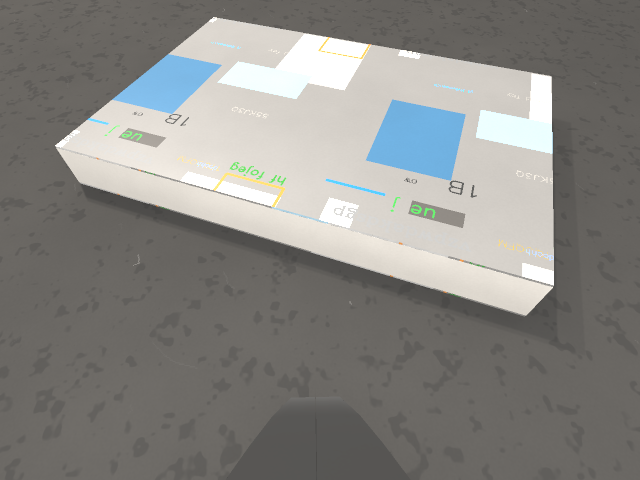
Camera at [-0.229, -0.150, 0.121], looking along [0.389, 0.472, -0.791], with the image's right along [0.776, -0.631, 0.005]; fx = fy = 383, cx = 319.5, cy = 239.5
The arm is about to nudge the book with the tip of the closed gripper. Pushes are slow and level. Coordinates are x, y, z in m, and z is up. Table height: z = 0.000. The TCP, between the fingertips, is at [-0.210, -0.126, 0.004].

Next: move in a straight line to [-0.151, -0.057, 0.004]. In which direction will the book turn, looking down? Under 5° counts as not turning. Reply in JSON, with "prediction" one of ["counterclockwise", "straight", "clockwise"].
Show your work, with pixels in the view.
The push goes from [315, 403] to [323, 184].
In the view, it goes mostly up.
The center of mass is at [327, 127]. Projected to the push's height, it's at [327, 137].
The push's line passes through the center of mass.
Pushing up, through the center of mass, slides it with almost no turn.
Answer: {"prediction": "straight"}

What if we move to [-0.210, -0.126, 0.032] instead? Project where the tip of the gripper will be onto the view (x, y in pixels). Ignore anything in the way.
[315, 370]
